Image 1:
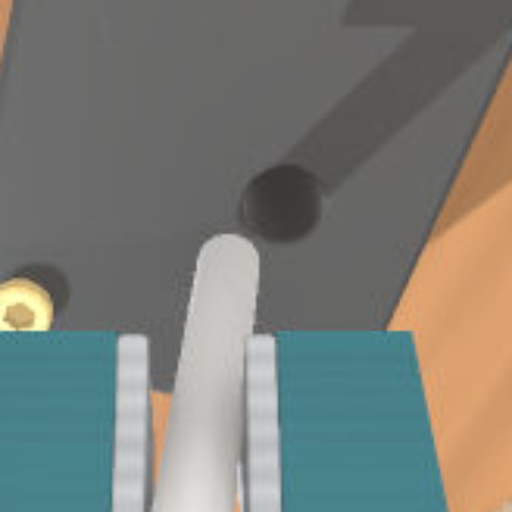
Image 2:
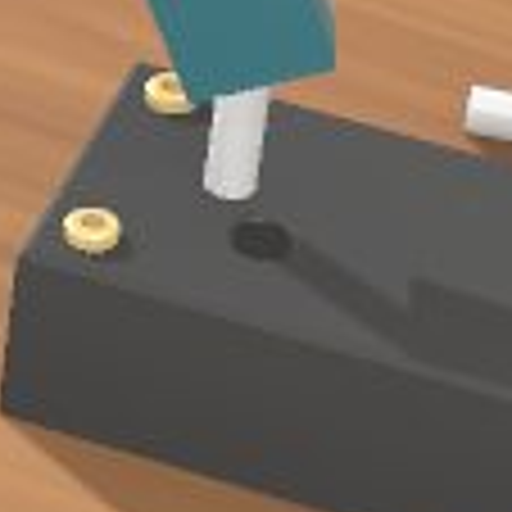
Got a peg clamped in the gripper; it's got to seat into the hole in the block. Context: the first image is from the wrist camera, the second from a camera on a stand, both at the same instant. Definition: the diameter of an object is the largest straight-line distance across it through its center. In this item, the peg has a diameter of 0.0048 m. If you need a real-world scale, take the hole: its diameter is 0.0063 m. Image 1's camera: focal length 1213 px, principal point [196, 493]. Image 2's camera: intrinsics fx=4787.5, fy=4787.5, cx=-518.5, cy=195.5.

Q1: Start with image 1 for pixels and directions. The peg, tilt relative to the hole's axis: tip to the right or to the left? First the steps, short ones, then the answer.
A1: Tip at [229, 262]
30 mm back along its center line: [194, 505]
If it were straight, that would be at [239, 507]
The difference has a component of 45.0 px to the left
At about 17.03 px/mm, that's 45.0 / 17.03 = 2.6 mm
Its tail end leans asin(2.6 / 30) = 5° that way, so its tip points to the right
Answer: right

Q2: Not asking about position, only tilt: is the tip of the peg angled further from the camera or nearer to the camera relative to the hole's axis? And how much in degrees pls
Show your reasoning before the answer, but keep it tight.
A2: If it were straight, the peg would be seen about 28° from end-on
It's seen about 28° from end-on
Its tail end leans 28 - 28 = 0°
Answer: 0°

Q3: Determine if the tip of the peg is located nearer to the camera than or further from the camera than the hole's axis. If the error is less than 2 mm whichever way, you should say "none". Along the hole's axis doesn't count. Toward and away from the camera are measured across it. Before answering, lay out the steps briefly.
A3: Image 1: tip at [229, 262], hole at [284, 205]
Image 2: tip at [229, 185], hole at [262, 238]
Let g be the gap along the axis, d the offset away from image 1's camera, and s the offset to the right in image 1
s ≈ -4.6 mm
In image 1 it looks 3.6 mm out along the axis: 0.44 g + 0.9 d + 0.05 s = 3.6
In image 2 it looks 4.5 mm out along the axis: 0.8 g - 0.12 d - 0.58 s = 4.5
Solving: g = 2.7 mm, d = 2.9 mm
Answer: further

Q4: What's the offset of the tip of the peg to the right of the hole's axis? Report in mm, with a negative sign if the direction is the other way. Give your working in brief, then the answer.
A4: Tip at [229, 262], hole at [284, 205]
Gap along the axis ≈ 2.7 mm
Pushed straight in, it lands at [228, 246]
Its miss has a component of 59.2 px to the left
Scale that way ≈ 12.74 px/mm
Offset = 59.2 / 12.74 = 4.6 mm
Answer: -4.6

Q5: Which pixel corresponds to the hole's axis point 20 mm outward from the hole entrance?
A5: [301, 341]

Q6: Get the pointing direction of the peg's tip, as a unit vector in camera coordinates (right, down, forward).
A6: [0.09, -0.62, 0.78]

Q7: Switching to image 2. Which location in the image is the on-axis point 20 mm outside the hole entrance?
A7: [290, 65]

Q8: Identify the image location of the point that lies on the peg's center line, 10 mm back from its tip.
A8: [243, 94]

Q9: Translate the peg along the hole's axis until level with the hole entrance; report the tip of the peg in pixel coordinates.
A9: [226, 207]
